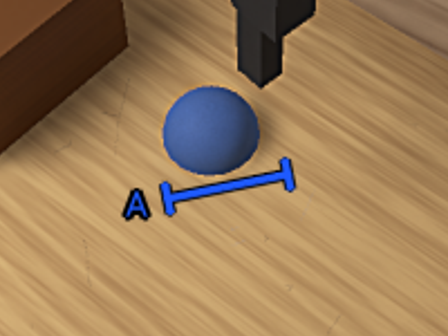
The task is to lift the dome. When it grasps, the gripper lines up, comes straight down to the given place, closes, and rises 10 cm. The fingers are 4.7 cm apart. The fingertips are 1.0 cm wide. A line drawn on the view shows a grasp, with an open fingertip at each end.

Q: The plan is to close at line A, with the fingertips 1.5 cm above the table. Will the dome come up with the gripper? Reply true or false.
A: false
